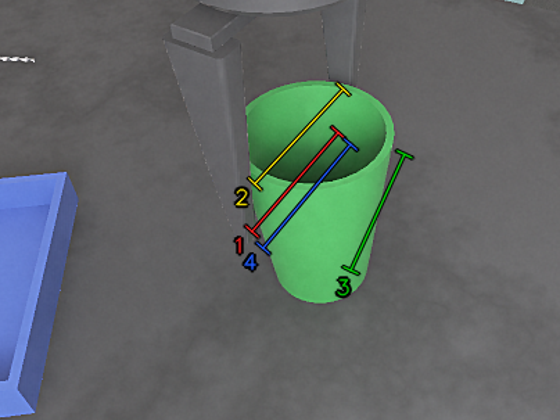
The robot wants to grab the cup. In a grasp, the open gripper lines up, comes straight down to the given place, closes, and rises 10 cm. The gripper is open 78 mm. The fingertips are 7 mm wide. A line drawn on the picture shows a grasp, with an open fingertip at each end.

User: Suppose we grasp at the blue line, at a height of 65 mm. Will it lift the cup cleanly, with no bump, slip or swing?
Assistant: No.
